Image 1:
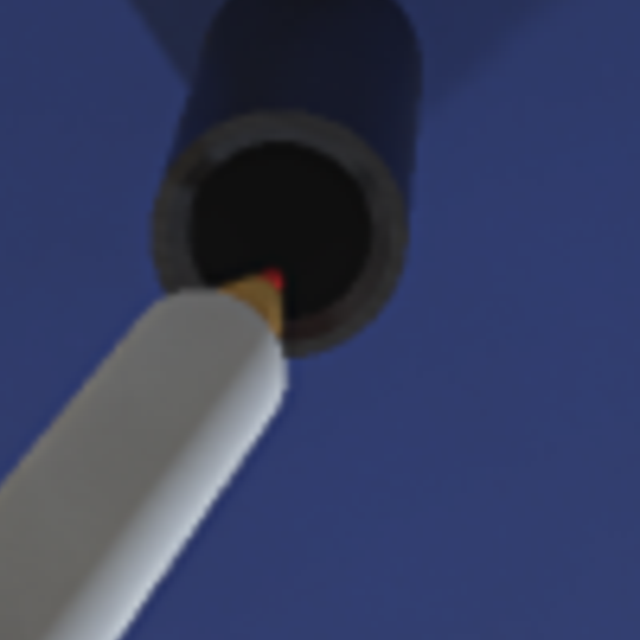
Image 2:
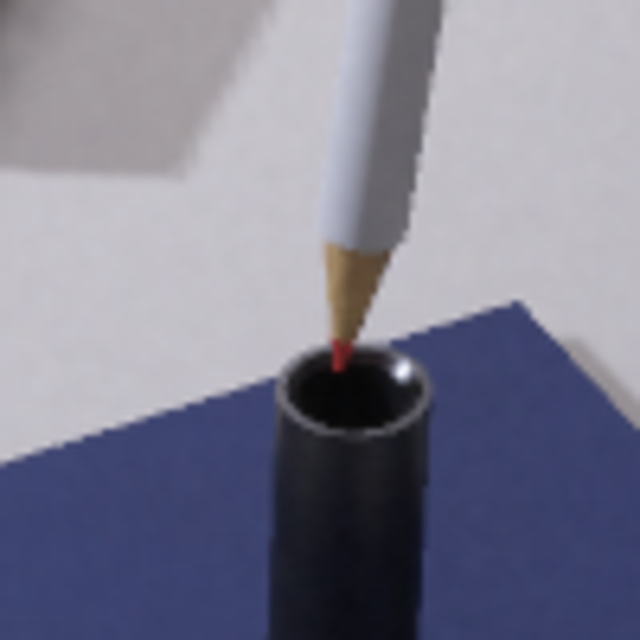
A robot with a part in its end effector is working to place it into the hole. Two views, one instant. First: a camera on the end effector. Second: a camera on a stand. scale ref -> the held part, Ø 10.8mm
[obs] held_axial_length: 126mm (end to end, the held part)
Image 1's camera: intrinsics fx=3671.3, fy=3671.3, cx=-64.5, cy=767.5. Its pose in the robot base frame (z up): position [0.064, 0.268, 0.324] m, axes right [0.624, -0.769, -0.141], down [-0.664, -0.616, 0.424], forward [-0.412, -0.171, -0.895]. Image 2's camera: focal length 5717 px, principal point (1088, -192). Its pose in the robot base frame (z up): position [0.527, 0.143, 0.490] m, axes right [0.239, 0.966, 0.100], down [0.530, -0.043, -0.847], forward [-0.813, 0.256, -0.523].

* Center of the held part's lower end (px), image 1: (272, 278)
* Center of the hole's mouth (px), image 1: (278, 237)
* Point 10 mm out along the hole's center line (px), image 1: (270, 280)
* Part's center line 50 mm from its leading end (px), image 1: (71, 544)
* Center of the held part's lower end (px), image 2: (338, 370)
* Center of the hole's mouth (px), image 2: (353, 388)
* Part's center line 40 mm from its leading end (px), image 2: (386, 66)
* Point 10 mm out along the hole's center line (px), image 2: (356, 320)
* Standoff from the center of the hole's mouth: 0.001 m
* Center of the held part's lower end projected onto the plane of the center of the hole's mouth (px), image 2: (338, 378)
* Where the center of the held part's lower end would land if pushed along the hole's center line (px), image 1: (273, 273)
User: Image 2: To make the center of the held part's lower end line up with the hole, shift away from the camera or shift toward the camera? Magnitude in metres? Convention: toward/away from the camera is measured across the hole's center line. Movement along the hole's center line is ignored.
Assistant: Toward, 0.002 m
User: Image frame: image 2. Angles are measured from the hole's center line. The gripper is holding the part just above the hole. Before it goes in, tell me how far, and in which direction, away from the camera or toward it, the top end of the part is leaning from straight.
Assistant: 9 degrees, away from the camera
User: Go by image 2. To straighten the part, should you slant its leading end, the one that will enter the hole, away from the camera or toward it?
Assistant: away
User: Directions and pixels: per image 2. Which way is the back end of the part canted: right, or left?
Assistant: It's canted right.
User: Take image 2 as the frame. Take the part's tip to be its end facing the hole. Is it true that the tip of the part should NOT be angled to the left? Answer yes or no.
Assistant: yes
